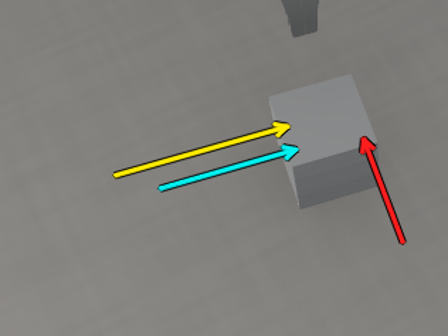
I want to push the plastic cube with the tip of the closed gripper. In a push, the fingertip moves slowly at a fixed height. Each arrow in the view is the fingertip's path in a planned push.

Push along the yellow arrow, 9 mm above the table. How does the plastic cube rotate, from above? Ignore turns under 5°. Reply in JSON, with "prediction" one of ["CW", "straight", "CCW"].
{"prediction": "CW"}
